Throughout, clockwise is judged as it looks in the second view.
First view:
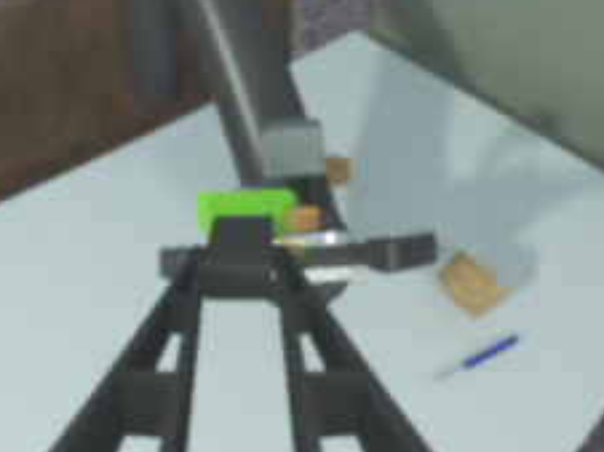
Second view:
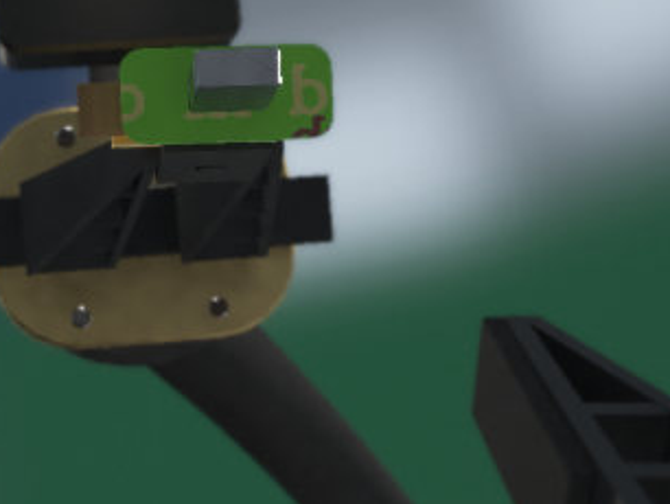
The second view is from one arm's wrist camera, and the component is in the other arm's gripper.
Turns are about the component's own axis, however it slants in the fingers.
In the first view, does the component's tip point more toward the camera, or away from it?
away
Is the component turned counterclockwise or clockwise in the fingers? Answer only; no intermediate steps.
clockwise
